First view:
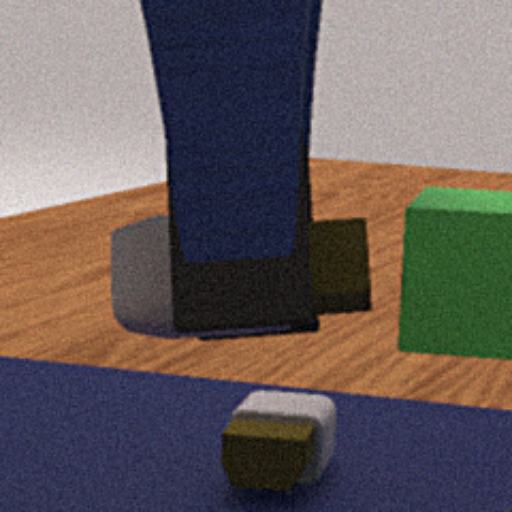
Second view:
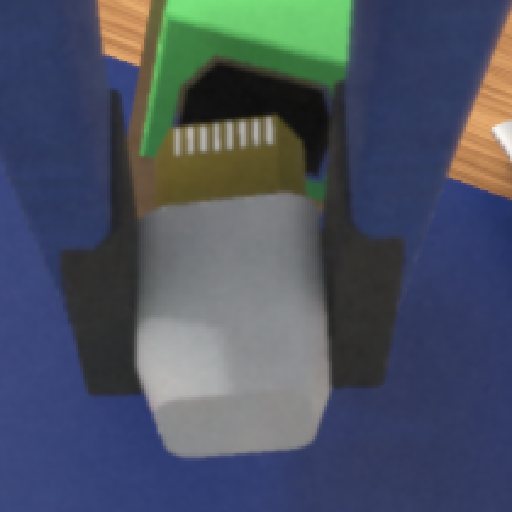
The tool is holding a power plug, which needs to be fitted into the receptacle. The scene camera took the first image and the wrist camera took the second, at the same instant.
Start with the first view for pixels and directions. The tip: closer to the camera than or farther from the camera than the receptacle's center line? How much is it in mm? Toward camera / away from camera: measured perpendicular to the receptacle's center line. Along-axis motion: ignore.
3.1 mm farther

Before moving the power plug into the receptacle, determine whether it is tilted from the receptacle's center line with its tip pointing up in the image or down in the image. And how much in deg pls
8° up

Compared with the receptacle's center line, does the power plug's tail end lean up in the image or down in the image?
down

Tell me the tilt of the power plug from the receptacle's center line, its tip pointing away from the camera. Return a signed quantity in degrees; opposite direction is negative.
7

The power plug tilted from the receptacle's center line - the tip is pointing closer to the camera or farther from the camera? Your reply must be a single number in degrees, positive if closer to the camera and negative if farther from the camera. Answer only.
-7

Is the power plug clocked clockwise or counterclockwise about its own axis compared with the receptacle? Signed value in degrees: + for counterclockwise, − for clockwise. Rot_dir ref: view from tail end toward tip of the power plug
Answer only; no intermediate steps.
19
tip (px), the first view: [369, 263]
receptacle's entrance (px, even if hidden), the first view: [411, 264]
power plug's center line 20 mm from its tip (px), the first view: [233, 273]
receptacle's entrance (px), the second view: [258, 118]
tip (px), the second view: [228, 155]
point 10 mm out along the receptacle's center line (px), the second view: [251, 177]
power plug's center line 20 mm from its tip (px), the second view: [232, 298]
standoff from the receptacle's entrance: 6.6 mm
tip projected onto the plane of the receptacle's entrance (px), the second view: [233, 117]
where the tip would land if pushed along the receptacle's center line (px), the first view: [413, 266]
